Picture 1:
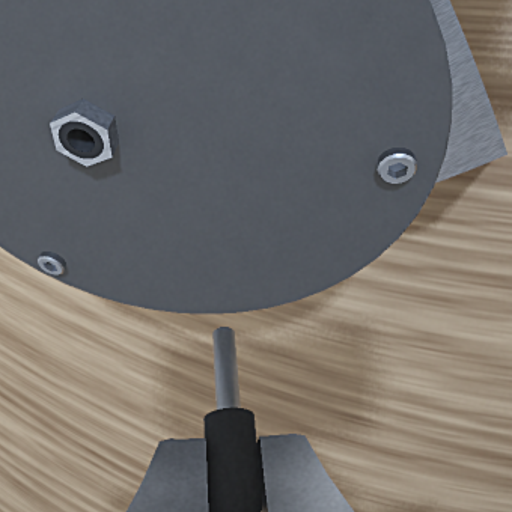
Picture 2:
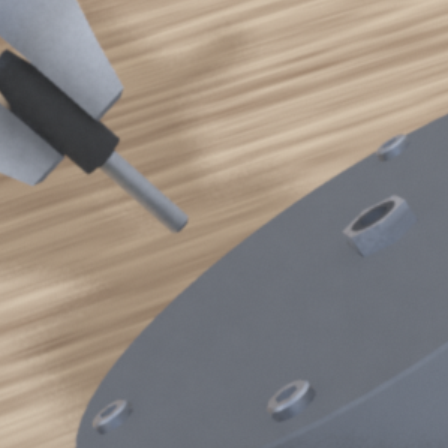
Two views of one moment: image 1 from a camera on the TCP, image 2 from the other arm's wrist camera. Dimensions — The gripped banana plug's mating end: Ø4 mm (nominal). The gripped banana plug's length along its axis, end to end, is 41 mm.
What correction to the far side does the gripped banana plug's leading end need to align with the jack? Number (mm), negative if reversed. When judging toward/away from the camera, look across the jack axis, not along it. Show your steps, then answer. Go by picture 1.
Picture 1: tip at [223, 330], jack at [80, 140]
Picture 2: tip at [182, 226], jack at [373, 216]
Let g be the gap along the axis, d the offset away from picture 1's camera, and s the offset to the right in picture 1
s ≈ 32.7 mm
In picture 1 it looks 18.9 mm out along the axis: 0.72 g + 0.67 d - 0.18 s = 18.9
In picture 2 it looks 16.3 mm out along the axis: 0.96 g + 0.26 d + 0.04 s = 16.3
Solving: g = 7.9 mm, d = 28.5 mm
Answer: -28.5
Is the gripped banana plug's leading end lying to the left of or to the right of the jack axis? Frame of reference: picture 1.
Right
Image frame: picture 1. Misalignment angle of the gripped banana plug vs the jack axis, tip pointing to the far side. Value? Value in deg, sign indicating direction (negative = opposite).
6
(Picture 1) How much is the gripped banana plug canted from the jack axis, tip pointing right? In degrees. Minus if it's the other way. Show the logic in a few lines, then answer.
Tip at [223, 330]
30 mm back along its center line: [232, 483]
If it were straight, that would be at [186, 483]
The difference has a component of 40.4 px right
At about 6.51 px/mm, that's 40.4 / 6.51 = 6.2 mm
Its rear end leans asin(6.2 / 30) = 12° that way, so its tip points left
Answer: -12
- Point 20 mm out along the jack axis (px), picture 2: [299, 103]
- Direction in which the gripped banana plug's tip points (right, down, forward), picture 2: [0.70, 0.64, 0.31]
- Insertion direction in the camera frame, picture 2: [0.54, 0.80, 0.27]
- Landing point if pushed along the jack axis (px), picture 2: [207, 262]
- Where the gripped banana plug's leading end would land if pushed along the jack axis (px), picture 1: [230, 296]
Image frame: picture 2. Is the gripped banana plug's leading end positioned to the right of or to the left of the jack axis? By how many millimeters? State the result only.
25.9 mm left
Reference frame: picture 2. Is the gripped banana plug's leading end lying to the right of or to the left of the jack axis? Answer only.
Left
